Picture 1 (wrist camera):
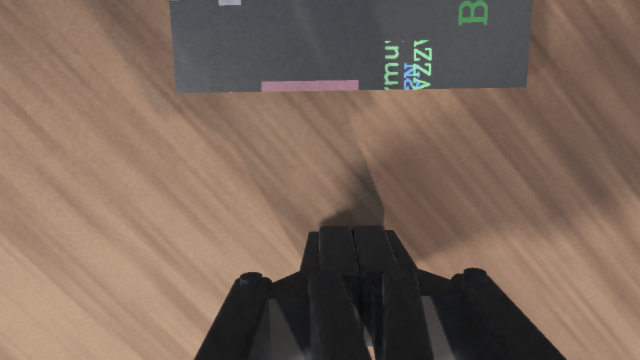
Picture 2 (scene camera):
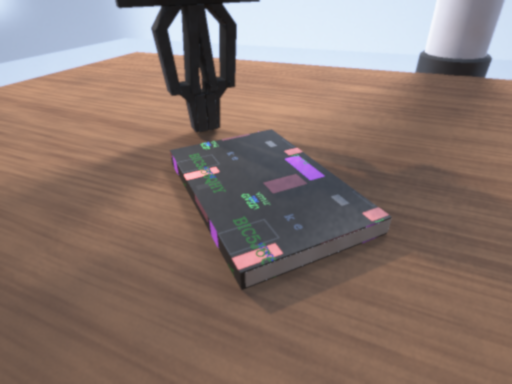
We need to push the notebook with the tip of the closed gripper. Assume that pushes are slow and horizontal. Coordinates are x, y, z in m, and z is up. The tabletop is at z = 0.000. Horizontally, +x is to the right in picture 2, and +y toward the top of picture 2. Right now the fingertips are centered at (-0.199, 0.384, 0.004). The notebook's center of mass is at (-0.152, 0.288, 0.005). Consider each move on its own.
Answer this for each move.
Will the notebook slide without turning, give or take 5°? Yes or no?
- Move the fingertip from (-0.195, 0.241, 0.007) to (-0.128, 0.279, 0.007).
No
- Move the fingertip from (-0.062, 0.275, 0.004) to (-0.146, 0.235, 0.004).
No
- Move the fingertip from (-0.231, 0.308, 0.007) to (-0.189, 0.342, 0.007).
No
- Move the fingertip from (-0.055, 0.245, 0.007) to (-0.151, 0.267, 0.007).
No
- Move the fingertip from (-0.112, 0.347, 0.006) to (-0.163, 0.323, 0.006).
No
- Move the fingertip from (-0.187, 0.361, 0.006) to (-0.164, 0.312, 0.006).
Yes
